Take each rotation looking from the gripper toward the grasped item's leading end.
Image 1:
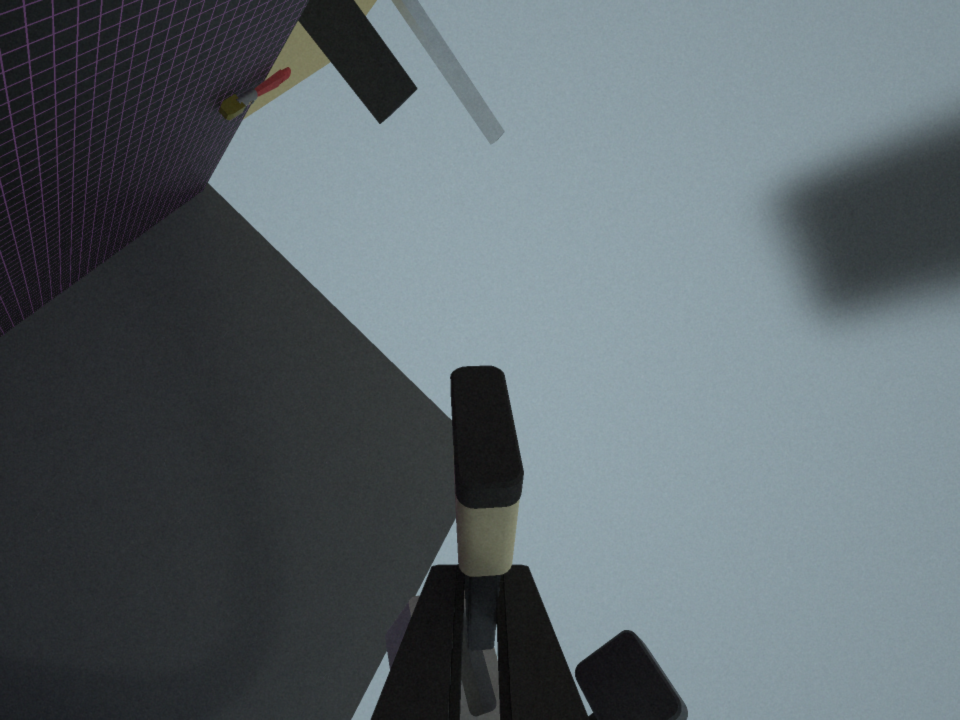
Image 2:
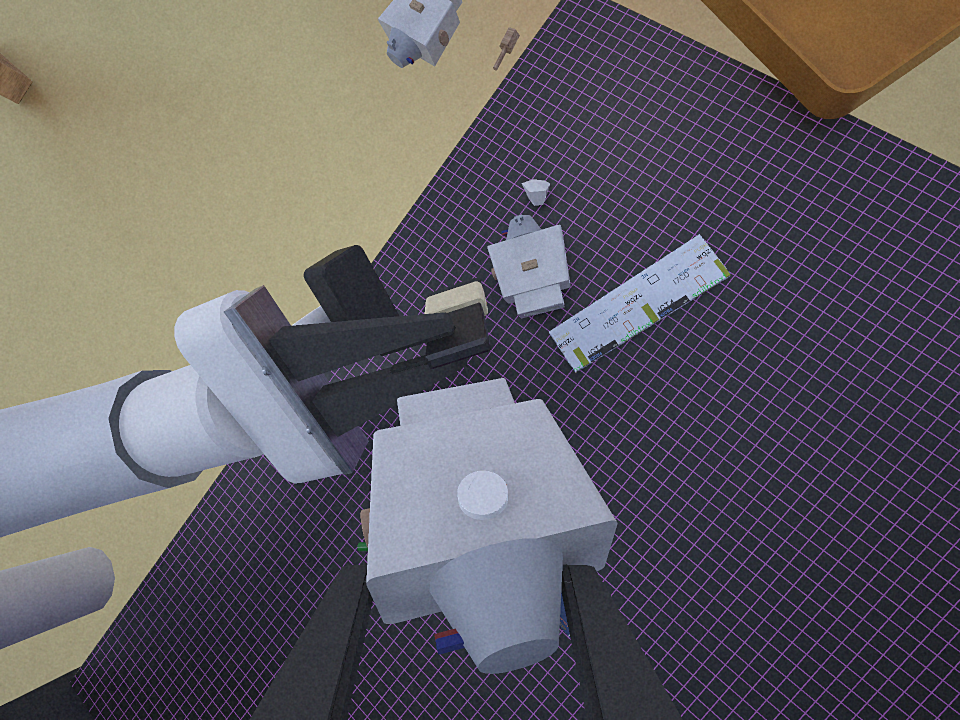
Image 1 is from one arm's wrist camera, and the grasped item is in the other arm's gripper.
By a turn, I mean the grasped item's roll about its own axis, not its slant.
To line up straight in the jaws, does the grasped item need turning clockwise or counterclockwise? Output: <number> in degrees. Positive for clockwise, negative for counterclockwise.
3.4
